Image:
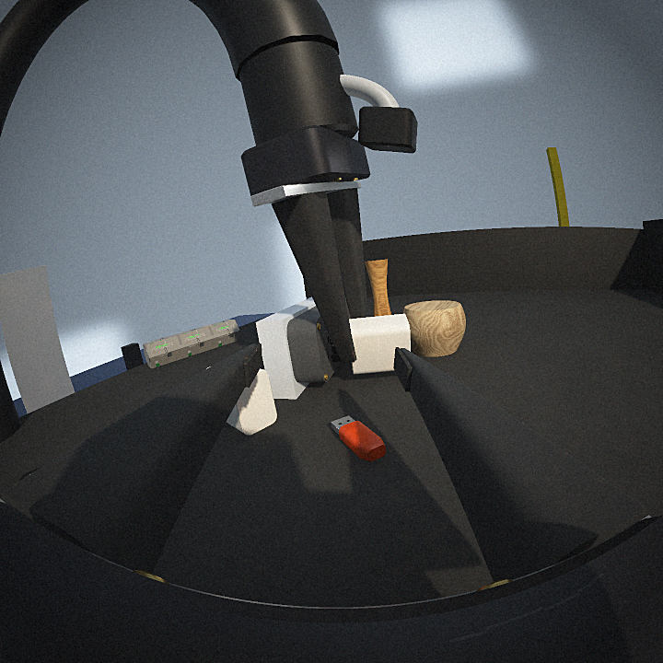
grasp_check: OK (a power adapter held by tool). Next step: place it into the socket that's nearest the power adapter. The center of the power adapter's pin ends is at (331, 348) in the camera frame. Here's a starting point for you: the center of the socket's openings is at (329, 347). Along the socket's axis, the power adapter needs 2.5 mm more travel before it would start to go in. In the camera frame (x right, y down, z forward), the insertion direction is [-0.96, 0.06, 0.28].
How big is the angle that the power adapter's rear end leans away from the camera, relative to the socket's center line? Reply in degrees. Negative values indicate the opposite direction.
9

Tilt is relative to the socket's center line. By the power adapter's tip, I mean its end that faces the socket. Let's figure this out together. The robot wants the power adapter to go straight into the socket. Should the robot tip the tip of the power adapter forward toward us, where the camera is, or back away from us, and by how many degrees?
Back away from us, 9 degrees.

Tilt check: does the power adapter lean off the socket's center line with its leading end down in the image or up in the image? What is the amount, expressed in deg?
Down, 2°

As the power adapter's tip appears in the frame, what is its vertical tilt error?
Tip tilted down

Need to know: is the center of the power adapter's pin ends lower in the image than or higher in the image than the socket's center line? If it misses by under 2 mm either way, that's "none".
none

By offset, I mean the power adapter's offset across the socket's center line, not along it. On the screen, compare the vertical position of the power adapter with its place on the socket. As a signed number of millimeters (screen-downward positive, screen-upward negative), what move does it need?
-1 mm

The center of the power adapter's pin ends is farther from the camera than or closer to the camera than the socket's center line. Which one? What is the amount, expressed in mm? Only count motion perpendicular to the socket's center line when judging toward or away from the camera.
Hard to tell from this view: probably between 9 mm closer and 2 mm farther. A closer look or another angle would help.

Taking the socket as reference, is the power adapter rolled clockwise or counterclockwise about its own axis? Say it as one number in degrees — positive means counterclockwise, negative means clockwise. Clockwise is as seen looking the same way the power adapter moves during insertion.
12

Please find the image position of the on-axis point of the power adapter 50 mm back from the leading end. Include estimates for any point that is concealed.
(396, 342)

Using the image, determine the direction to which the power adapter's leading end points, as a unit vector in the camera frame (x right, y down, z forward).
[-0.99, 0.10, 0.13]

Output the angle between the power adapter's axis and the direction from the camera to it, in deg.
82°

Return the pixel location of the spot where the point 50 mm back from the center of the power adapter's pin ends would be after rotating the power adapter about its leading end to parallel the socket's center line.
(396, 345)
